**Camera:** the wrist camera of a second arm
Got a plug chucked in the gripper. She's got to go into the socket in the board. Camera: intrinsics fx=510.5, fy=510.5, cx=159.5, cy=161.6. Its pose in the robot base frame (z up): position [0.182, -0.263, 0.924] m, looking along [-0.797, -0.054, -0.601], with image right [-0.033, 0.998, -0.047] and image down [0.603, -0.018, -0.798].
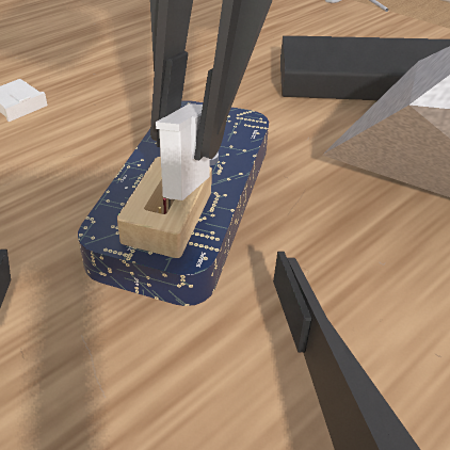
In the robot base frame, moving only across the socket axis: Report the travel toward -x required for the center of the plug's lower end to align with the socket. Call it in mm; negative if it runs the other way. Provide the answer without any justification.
1.7

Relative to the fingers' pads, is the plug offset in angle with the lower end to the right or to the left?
right

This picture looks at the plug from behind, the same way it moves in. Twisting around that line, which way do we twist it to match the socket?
Counterclockwise.

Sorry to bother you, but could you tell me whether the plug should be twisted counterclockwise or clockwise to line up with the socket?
Counterclockwise

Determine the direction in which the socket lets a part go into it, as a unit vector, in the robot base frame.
[0.00, 0.00, -1.00]

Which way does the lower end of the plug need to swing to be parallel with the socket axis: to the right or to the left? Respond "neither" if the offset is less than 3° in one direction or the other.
neither

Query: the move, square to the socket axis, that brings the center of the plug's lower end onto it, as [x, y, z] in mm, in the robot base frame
[-1.7, -6.4, 0.0]

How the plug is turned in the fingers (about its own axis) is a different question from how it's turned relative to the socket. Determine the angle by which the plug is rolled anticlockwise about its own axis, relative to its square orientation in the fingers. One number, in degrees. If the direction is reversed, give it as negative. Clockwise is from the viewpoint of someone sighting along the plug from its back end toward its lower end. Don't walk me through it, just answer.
-2

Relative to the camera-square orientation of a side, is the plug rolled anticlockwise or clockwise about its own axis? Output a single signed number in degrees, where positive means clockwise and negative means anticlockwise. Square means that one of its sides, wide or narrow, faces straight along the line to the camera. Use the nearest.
27

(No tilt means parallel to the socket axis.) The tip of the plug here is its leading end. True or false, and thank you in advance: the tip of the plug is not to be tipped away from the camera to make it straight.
False

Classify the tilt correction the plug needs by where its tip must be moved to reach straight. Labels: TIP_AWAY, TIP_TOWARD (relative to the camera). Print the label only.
TIP_AWAY

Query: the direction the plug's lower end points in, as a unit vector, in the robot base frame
[0.29, 0.02, -0.96]

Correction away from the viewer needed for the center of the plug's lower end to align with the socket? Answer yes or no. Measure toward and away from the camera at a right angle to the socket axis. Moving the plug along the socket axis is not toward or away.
yes
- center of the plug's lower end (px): (187, 187)
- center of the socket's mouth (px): (166, 191)
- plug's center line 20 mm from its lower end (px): (184, 123)
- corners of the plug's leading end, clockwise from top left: (162, 197), (191, 174), (210, 177), (182, 201)
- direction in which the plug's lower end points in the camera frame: [0.05, 0.94, 0.35]
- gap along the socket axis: 2.9 mm
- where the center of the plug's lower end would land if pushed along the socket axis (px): (187, 194)
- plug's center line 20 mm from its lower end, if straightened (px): (186, 132)
